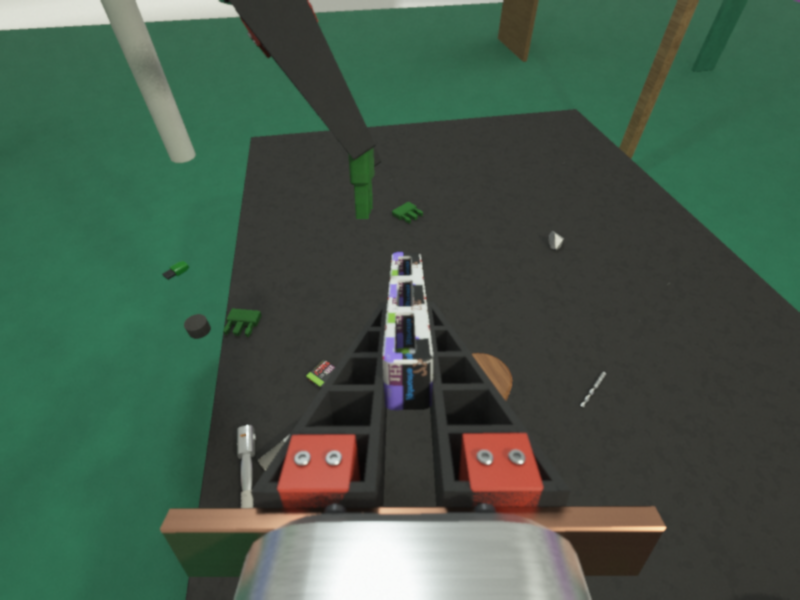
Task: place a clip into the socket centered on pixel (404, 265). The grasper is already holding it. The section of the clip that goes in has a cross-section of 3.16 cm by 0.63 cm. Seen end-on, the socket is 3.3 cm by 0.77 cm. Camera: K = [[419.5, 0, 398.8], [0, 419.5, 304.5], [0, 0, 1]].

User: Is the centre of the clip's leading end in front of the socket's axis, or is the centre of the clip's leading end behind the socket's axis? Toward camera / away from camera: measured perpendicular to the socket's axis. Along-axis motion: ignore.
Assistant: behind
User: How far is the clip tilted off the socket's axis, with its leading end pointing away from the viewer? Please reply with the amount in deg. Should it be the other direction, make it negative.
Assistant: 0.0
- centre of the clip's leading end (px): [364, 213]
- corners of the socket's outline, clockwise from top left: [398, 256], [411, 256], [412, 275], [397, 275]
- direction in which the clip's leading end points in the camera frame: [0.02, 0.92, 0.40]
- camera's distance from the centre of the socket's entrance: 22.4 cm
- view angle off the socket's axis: 71.9°
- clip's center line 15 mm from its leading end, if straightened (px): [363, 183]
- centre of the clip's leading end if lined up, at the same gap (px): [404, 214]
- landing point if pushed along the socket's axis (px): [367, 263]
